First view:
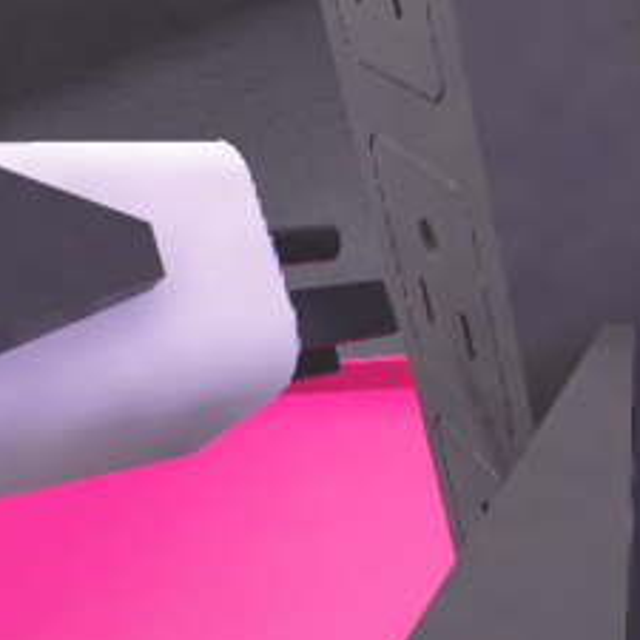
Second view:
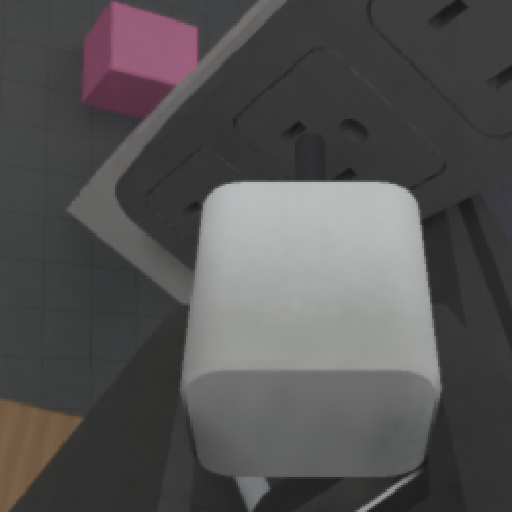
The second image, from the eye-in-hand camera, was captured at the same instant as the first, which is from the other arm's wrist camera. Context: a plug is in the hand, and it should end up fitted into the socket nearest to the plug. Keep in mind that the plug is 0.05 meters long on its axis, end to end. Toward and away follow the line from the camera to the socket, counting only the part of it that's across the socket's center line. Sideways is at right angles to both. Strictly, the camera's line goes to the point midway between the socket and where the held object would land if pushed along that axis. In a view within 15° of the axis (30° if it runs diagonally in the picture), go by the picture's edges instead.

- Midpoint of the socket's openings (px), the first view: [438, 282]
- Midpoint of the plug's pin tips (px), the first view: [347, 286]
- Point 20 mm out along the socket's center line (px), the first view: [275, 341]
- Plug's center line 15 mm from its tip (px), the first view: [228, 301]
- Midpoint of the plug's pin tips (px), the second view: [309, 169]
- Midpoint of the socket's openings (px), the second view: [334, 144]
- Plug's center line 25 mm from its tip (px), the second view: [310, 279]
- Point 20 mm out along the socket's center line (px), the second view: [285, 222]
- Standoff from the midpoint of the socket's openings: 10.2 mm
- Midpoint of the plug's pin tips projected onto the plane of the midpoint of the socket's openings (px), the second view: [334, 130]
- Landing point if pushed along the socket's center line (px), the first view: [428, 258]
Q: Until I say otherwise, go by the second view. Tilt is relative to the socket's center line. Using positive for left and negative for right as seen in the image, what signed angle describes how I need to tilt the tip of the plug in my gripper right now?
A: -21°
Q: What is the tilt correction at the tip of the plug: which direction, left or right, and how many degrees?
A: Right, 21°
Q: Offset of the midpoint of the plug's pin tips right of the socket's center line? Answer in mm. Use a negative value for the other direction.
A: -1.3
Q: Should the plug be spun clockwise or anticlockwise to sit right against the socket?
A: clockwise
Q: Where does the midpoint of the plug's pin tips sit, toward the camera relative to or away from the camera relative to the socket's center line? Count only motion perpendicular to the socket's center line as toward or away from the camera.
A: Toward
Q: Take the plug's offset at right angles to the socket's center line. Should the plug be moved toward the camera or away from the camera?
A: away from the camera
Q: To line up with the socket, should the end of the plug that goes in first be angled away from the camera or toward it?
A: toward
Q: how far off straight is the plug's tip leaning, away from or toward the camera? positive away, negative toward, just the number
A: +15°
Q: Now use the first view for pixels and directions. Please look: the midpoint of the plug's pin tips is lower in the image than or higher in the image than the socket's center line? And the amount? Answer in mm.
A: 3.2 mm higher
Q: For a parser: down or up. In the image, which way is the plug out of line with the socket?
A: up
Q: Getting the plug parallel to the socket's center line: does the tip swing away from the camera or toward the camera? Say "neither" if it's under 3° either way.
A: Toward
